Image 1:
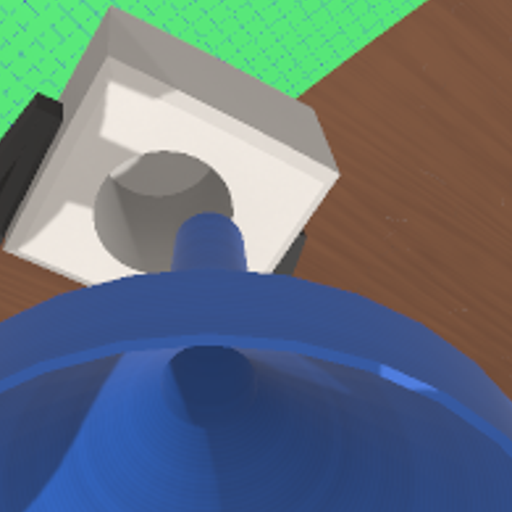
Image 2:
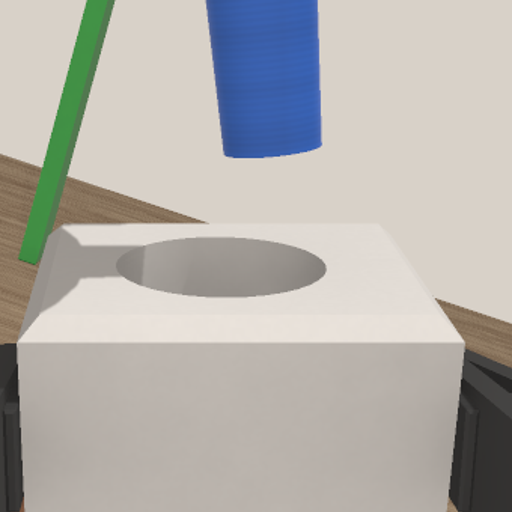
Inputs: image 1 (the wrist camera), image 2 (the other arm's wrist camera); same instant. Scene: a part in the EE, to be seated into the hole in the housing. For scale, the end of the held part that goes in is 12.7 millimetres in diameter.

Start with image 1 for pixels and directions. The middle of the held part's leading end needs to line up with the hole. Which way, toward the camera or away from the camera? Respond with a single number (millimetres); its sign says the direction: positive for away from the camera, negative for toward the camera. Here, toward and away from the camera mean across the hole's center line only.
0
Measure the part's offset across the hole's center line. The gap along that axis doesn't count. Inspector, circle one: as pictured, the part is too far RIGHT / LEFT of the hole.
Right
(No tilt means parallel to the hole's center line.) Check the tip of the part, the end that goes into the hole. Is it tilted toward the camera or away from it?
Away from it
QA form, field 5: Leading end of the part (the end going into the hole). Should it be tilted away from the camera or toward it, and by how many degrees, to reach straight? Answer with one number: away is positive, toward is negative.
-6°
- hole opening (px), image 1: (163, 214)
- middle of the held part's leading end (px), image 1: (209, 244)
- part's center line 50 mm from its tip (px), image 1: (209, 422)
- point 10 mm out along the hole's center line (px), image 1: (165, 244)
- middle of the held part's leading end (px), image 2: (272, 149)
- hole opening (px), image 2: (220, 264)
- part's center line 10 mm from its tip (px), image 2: (265, 49)
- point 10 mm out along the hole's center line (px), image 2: (222, 169)
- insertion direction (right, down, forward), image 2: [0.00, 0.92, 0.40]
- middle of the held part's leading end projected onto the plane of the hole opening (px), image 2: (268, 255)
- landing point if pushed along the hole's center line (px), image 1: (204, 210)
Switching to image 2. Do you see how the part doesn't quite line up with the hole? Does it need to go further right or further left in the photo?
It needs to go further left.
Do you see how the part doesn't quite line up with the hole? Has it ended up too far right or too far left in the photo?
It's ended up too far right.
